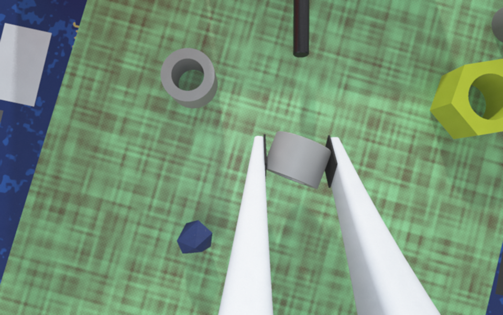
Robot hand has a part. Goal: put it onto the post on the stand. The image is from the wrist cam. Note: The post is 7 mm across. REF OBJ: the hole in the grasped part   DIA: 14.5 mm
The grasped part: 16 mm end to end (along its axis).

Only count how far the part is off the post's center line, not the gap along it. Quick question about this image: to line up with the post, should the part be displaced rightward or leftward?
It should be displaced leftward.
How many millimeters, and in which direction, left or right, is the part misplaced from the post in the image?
1.3 mm, right
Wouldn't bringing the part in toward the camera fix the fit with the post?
No
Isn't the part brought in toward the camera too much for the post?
Yes
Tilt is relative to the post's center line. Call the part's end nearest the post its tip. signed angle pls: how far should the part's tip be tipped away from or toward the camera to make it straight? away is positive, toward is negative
-5°
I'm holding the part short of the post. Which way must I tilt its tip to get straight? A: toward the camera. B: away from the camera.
A
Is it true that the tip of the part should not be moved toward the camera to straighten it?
No
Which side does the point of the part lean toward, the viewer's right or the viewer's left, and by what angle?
The viewer's right, 20°
